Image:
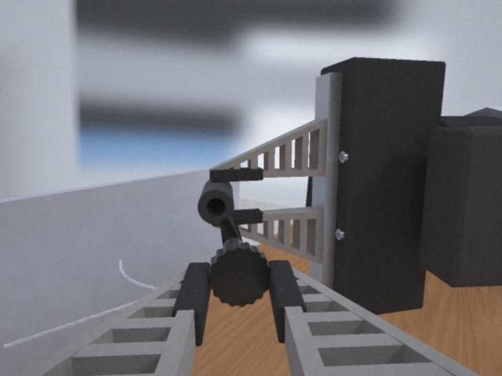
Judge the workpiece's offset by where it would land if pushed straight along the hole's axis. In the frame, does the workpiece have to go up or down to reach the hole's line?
It has to go up in the frame.

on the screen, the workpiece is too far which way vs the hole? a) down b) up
a

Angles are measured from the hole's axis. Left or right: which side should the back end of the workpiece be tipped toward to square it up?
Left

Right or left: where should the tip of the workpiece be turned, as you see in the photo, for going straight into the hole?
right

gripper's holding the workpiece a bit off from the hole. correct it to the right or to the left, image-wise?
to the left

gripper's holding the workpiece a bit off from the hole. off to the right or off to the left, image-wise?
to the right
